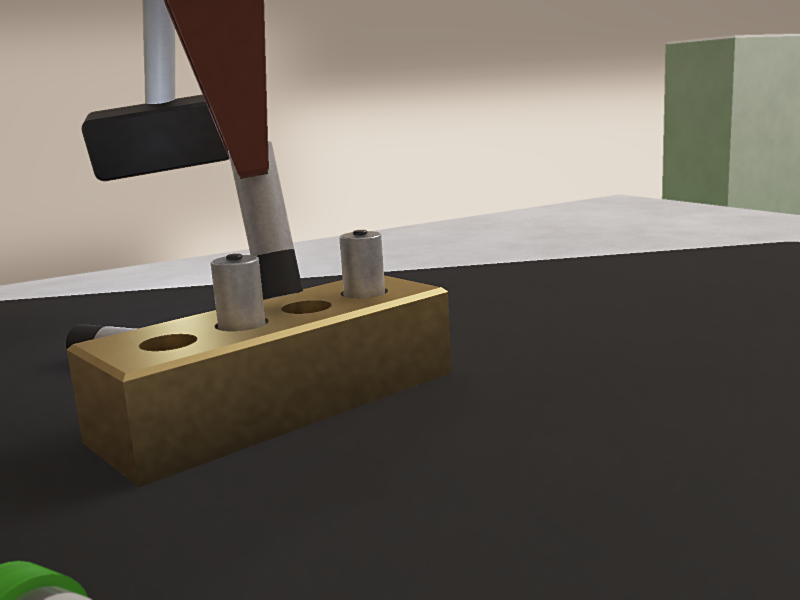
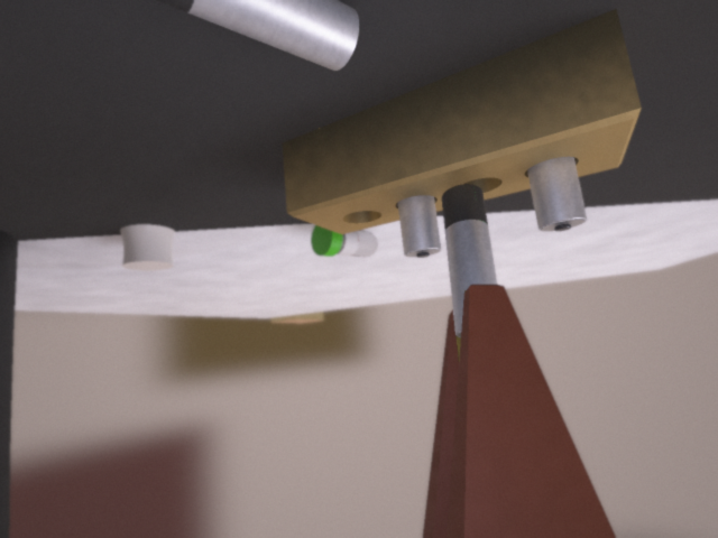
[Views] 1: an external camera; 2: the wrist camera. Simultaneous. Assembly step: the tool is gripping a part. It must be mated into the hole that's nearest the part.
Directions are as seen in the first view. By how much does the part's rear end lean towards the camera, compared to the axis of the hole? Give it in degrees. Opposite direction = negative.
-14

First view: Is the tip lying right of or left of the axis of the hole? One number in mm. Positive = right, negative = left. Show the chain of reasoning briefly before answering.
Tip at x=281, y=296, hole at x=306, y=306
Gap along the axis ≈ 3.6 mm
Pushed straight in, it lands at x=282, y=307
Its miss has a component of 23.5 px left
Scale that way ≈ 3.09 px/mm
Offset = 23.5 / 3.09 = 7.6 mm
Answer: -7.6

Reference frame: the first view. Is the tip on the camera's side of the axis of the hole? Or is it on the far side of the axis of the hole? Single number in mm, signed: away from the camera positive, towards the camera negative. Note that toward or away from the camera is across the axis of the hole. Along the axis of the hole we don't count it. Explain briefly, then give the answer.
The first view: tip at x=281, y=296, hole at x=306, y=306
The second view: tip at x=461, y=195, hole at x=478, y=187
Let g be the gap along the axis, d the offset away from the first view's camera, and s the offset to the right in the first view
s ≈ -7.6 mm
In the first view it looks 4.1 mm out along the axis: 0.97 g + 0.25 d = 4.1
In the second view it looks 1.7 mm out along the axis: 0.94 g - 0.3 d + 0.13 s = 1.7
Solving: g = 3.6 mm, d = 2.4 mm
Answer: 2.4

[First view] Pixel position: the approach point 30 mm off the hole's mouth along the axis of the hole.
x=298, y=215

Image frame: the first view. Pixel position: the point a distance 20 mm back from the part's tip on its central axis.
x=269, y=236

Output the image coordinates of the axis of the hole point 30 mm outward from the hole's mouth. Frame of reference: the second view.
x=491, y=267

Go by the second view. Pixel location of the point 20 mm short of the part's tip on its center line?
x=468, y=245

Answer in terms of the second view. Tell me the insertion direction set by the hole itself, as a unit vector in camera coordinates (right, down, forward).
[-0.10, -0.98, 0.17]

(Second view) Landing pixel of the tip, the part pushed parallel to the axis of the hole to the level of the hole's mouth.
x=460, y=185
